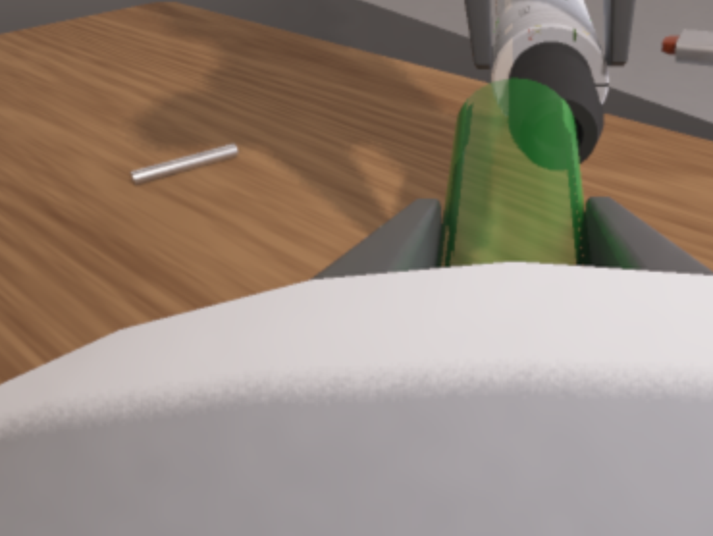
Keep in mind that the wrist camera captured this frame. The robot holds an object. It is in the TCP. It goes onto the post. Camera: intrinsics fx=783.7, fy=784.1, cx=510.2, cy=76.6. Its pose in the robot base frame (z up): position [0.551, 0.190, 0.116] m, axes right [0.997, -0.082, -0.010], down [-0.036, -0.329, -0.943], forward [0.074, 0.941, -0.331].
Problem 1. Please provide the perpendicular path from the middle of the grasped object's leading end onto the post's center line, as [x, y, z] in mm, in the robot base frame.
[7.5, -0.6, -2.6]

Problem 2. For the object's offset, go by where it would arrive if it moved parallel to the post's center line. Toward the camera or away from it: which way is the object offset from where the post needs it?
Toward

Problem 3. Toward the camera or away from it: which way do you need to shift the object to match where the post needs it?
Away

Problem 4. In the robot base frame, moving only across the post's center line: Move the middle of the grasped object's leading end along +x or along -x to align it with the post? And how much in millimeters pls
+x, 7.5 mm

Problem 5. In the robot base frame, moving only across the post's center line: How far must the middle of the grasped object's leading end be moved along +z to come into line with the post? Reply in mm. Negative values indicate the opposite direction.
-2.6

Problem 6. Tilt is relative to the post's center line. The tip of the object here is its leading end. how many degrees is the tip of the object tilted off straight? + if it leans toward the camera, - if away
+9°

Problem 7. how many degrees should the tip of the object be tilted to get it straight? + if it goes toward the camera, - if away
-9°

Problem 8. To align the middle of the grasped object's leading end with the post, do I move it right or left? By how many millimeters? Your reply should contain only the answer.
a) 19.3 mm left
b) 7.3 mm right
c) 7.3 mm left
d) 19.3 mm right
b

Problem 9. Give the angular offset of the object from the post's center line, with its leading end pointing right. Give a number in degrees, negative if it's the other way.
1

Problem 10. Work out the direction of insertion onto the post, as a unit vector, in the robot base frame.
[0.08, 1.00, -0.01]

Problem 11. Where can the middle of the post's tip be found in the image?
(558, 135)

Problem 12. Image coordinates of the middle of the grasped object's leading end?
(515, 130)

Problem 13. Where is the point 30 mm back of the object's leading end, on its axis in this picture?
(514, 246)

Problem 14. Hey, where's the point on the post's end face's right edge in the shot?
(597, 131)

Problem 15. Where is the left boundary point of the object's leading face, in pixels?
(456, 134)

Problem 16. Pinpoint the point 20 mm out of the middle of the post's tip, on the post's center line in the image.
(566, 187)

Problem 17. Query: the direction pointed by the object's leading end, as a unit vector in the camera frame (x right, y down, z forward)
[0.01, -0.46, 0.89]

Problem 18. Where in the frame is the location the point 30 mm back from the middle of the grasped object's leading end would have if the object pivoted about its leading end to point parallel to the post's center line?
(516, 218)
